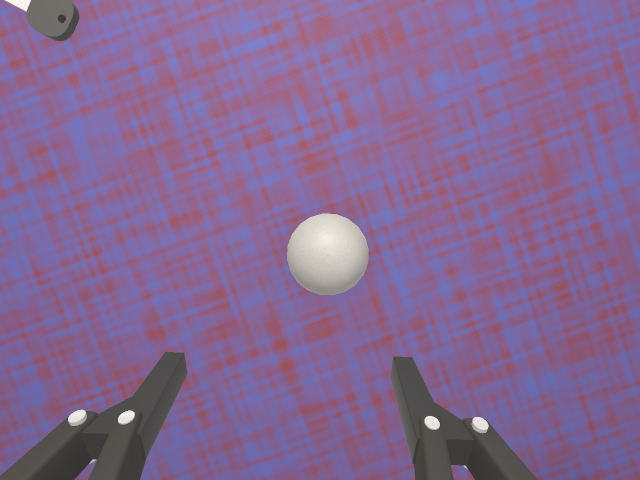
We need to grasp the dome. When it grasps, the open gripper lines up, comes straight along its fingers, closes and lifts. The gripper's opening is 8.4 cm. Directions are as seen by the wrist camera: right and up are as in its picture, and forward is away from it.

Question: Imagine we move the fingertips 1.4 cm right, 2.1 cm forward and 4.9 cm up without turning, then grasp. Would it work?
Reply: Yes

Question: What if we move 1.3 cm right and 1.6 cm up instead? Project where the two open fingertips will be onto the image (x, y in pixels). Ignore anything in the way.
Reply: [217, 323] and [422, 327]

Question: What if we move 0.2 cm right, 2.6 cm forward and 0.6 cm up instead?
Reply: [211, 331] and [384, 335]

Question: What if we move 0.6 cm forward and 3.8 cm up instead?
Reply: [191, 269] and [388, 274]
